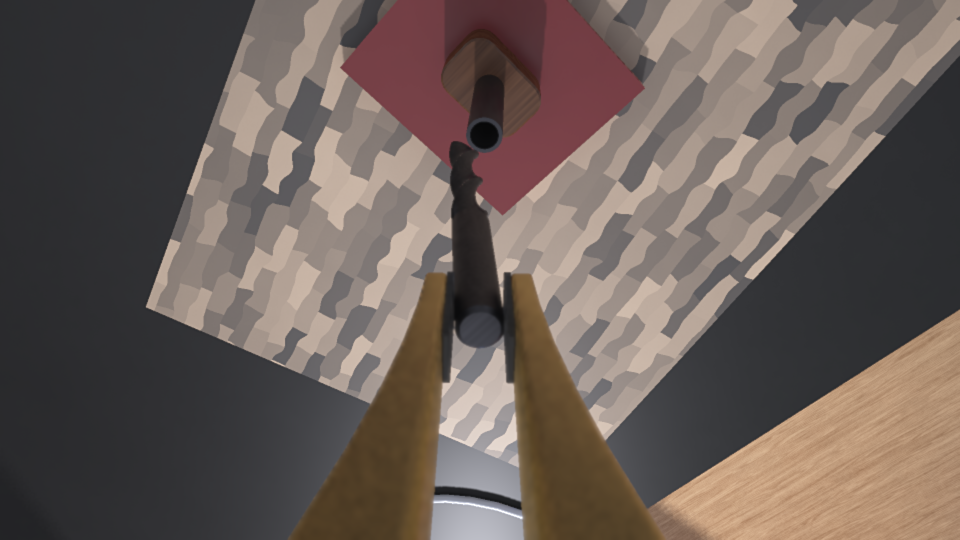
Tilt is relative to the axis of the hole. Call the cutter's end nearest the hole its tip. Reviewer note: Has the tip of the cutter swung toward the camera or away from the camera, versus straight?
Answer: The tip has swung 4° away from the camera.
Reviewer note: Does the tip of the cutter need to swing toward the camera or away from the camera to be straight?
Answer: The tip needs to swing 4° toward the camera.
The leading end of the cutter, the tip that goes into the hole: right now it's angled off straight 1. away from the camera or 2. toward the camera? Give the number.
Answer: 1
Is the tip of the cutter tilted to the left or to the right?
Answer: The tip is tilted to the left.
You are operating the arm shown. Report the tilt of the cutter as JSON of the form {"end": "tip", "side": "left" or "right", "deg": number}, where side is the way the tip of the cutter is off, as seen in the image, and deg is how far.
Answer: {"end": "tip", "side": "left", "deg": 5}
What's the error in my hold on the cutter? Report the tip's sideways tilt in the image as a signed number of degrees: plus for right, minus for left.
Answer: -5°
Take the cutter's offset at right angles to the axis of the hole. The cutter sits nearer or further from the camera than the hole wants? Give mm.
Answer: Further, 2.1 mm.
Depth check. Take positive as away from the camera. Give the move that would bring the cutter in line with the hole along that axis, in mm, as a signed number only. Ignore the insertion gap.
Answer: -2.1
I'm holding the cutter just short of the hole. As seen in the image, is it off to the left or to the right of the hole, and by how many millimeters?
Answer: To the left, 6.4 mm
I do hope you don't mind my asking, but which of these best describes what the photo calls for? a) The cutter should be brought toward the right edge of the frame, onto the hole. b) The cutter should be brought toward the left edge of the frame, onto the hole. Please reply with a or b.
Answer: a
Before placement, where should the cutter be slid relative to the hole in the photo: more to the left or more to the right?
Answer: It should be slid more to the right.
